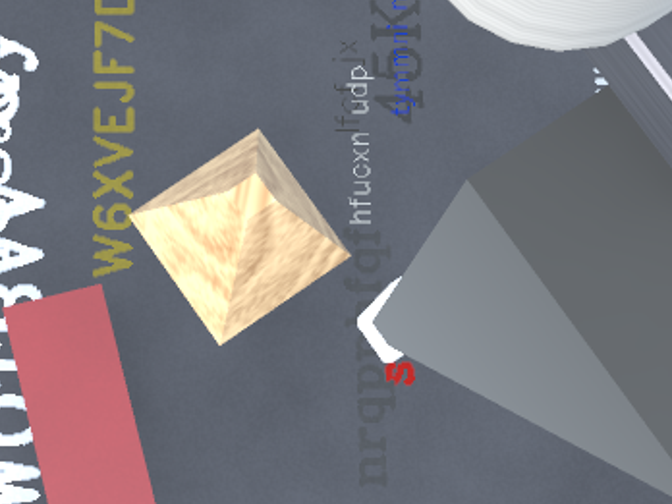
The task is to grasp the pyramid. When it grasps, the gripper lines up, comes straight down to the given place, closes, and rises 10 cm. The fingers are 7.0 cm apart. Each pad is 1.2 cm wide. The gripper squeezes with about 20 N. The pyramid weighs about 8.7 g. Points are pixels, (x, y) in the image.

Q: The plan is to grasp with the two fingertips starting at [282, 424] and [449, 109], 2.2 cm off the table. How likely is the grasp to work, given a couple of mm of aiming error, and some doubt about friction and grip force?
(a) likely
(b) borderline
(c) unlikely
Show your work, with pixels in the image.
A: Way in: clear.
Between the pads: nothing. They close 1.0 cm to the side of it.
Answer: c
